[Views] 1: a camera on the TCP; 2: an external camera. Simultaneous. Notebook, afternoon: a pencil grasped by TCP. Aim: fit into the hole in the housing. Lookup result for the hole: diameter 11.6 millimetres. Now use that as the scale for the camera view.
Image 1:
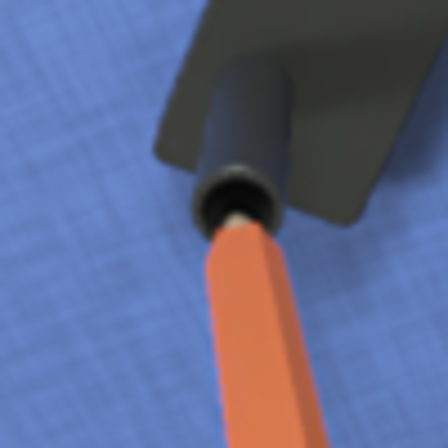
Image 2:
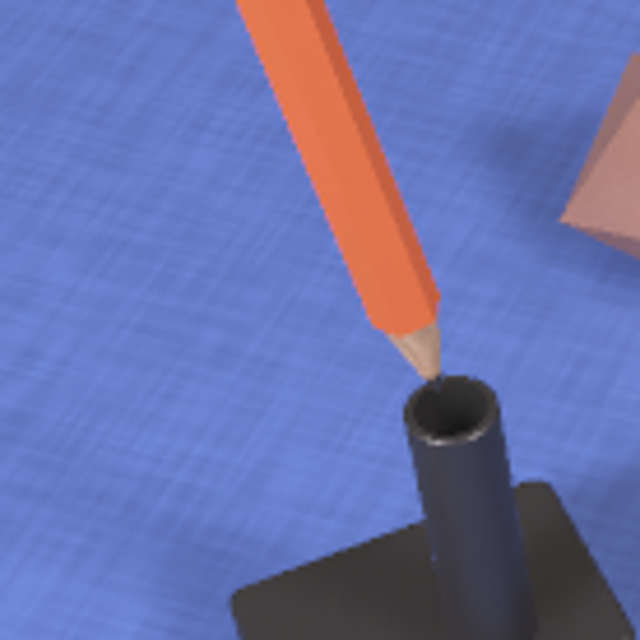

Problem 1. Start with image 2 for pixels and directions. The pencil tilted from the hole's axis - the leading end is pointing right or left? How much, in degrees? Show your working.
Leading end at (438, 389)
50 mm back along its center line: (341, 151)
If it were straight, that would be at (392, 150)
The difference has a component of 50.8 px left
At about 7.23 px/mm, that's 50.8 / 7.23 = 7.0 mm
Its tail end leans asin(7.0 / 50) = 8° that way, so its leading end points right
=> right, 8°
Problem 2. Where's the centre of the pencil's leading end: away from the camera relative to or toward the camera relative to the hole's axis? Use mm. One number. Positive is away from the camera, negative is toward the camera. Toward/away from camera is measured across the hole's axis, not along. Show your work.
Image 2: leading end at (438, 389), hole at (451, 408)
Image 1: leading end at (236, 216), hole at (237, 211)
Let g be the gap along the axis, d the offset away from image 2's camera, and s the offset to the right in image 2
s ≈ -1.3 mm
In image 2 it looks 3.1 mm out along the axis: 0.69 g + 0.72 d = 3.1
In image 1 it looks -0.2 mm across the axis (right is positive): 0.89 d - 0.46 s = -0.2
Solving: g = 5.4 mm, d = -0.9 mm
=> -0.9
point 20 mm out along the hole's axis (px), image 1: (230, 269)
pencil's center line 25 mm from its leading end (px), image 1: (247, 278)
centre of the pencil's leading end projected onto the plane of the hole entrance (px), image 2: (443, 413)
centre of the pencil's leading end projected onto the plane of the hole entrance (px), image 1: (237, 201)
